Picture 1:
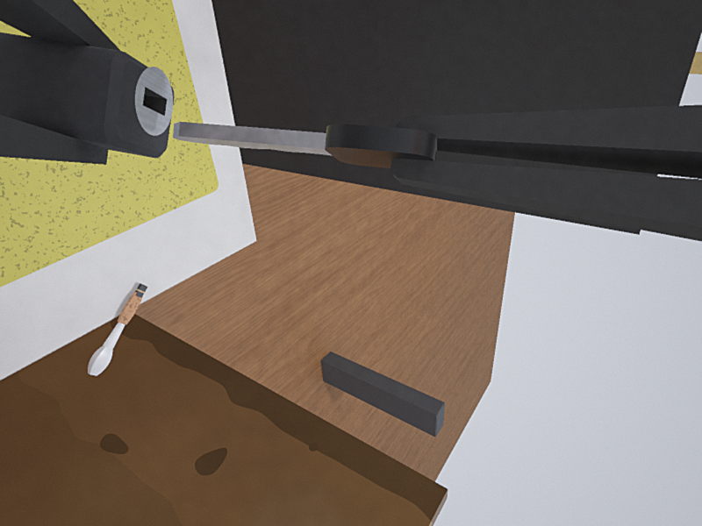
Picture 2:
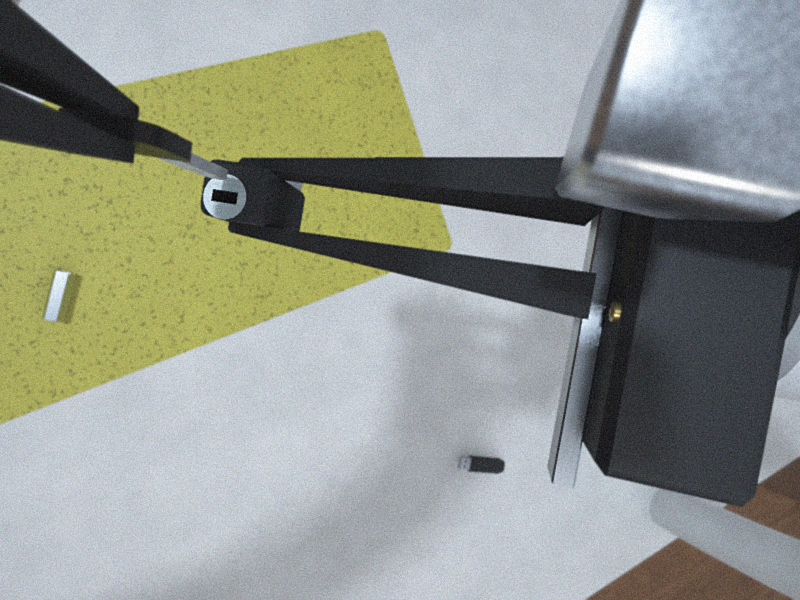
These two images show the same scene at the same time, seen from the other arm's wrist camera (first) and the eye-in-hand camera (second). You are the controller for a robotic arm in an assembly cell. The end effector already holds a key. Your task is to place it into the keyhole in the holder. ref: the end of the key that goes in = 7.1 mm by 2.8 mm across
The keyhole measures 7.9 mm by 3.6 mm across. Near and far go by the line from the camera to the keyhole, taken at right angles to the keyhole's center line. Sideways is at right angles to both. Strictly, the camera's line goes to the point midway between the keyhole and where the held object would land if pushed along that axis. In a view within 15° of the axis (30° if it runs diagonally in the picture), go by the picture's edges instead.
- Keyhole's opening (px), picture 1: (155, 102)
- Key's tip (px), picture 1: (176, 132)
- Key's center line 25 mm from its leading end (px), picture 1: (293, 142)
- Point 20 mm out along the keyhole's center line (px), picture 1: (249, 117)
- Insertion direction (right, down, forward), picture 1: [-0.98, -0.19, 0.09]
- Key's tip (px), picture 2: (218, 174)
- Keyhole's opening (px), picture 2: (224, 196)
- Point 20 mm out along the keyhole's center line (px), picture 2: (186, 180)
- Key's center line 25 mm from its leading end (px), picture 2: (174, 156)
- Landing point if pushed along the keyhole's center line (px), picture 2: (228, 179)
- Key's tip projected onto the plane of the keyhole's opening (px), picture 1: (151, 127)

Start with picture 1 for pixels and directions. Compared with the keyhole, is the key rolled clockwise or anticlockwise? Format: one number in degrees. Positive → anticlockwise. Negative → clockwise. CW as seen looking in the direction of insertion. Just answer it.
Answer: 0

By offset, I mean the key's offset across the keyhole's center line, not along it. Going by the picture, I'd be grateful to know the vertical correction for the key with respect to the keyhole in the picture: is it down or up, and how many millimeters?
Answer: Up, 5.1 mm

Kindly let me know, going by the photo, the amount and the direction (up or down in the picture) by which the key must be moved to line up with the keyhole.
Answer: Up, 5.1 mm

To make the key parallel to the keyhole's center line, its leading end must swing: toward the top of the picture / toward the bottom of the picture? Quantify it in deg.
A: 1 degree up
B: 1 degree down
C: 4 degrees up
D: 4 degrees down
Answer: C

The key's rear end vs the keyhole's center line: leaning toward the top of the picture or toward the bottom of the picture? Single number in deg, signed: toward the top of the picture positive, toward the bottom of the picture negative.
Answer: 4

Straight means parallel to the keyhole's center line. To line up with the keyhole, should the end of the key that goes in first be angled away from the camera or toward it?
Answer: toward

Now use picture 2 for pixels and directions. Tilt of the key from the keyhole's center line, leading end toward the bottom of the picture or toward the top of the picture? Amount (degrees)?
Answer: 2 degrees up

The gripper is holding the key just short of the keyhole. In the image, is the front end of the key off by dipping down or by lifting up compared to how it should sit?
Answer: up

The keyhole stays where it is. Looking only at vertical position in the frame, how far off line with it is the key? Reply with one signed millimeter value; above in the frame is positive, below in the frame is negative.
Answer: +5.0 mm

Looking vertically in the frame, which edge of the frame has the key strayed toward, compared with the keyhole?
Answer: The top edge
